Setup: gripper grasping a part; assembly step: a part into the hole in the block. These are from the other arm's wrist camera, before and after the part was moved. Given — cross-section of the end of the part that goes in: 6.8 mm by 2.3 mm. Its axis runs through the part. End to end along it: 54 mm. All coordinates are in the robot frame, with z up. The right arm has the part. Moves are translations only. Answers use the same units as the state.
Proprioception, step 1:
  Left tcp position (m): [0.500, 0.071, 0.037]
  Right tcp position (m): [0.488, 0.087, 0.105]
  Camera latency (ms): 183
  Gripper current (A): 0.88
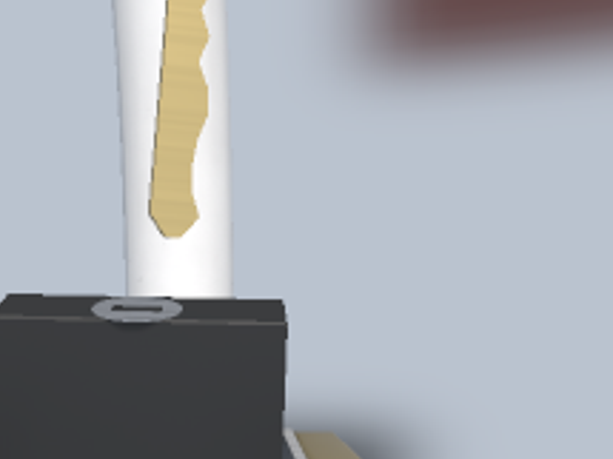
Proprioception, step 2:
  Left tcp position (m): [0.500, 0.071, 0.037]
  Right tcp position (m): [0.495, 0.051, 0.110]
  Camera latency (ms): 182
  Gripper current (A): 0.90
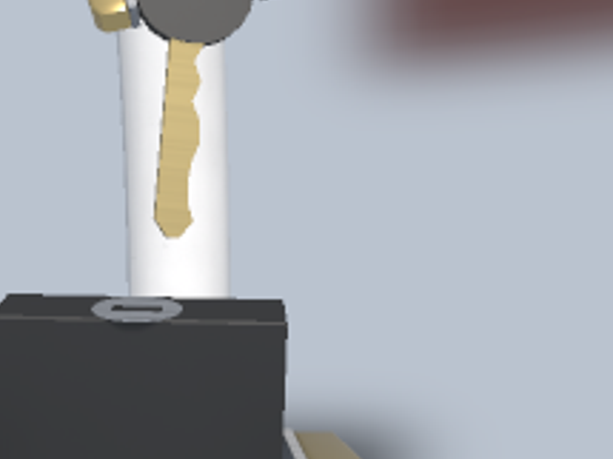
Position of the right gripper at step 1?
[0.488, 0.087, 0.105]
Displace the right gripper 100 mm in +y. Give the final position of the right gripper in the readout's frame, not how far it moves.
[0.495, 0.151, 0.110]
